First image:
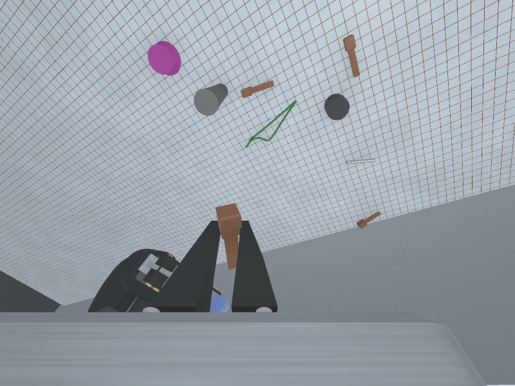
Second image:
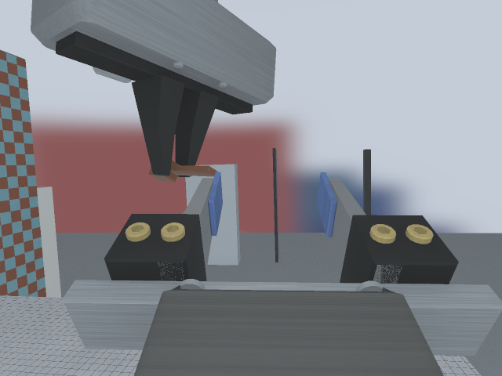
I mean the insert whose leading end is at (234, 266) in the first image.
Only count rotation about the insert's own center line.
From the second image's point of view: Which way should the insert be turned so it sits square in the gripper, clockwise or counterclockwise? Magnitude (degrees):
counterclockwise, 20°
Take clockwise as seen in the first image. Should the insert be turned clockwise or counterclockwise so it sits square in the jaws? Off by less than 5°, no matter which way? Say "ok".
clockwise
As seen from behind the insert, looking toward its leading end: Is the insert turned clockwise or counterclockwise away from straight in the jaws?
counterclockwise
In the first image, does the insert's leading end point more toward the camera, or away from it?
away
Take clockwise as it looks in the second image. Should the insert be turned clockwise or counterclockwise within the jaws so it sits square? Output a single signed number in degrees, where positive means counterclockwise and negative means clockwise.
20
